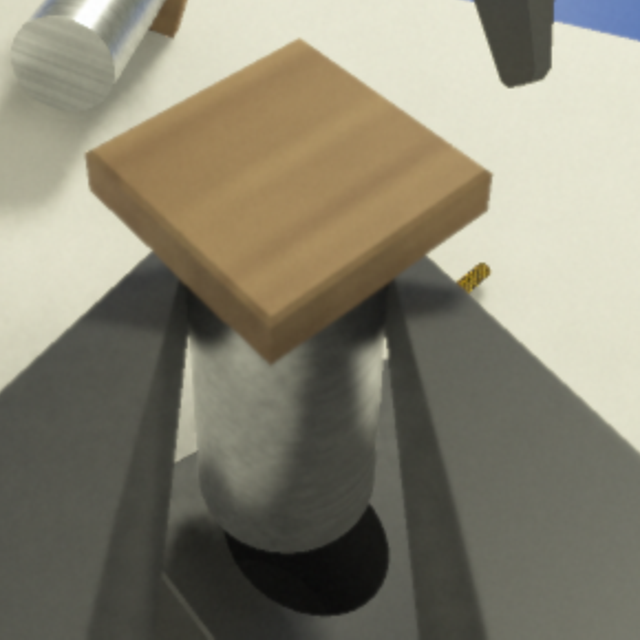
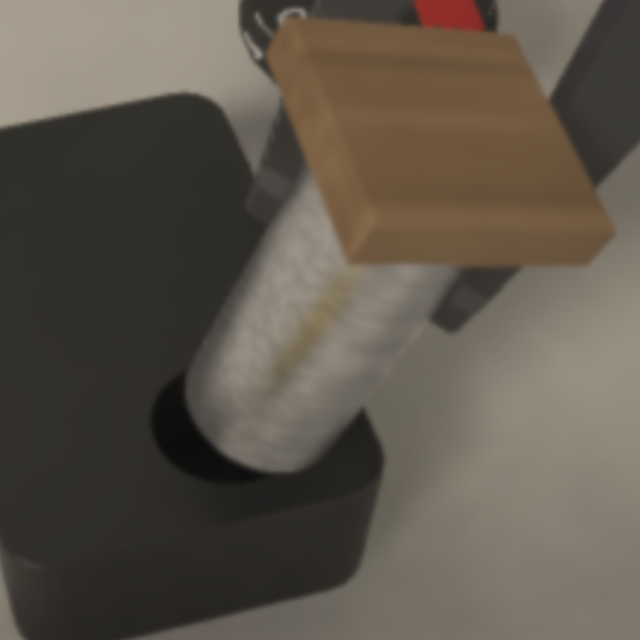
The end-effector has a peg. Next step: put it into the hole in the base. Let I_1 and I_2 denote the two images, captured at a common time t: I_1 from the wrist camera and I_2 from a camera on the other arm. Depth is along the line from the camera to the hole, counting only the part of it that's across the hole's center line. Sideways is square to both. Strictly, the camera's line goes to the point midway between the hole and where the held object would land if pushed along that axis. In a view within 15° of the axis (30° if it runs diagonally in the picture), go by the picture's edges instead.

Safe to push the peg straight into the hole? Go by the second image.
Not yet. Tilt the peg's back end 18.1° left, pivoting on its bottom. Shift the peg 0.0041 m left and 0.0030 m to the far side. Then slide it straight in.
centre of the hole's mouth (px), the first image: (307, 534)
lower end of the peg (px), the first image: (286, 468)
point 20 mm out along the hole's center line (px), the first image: (363, 414)
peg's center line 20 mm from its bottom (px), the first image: (286, 352)
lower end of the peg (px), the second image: (261, 402)
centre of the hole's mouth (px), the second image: (227, 420)
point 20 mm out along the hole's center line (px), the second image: (234, 316)
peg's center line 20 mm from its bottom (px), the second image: (330, 300)
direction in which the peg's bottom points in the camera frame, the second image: [-0.27, 0.52, 0.81]
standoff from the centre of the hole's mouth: 0.0081 m
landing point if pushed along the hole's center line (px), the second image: (257, 442)
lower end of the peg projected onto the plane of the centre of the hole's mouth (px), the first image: (266, 515)
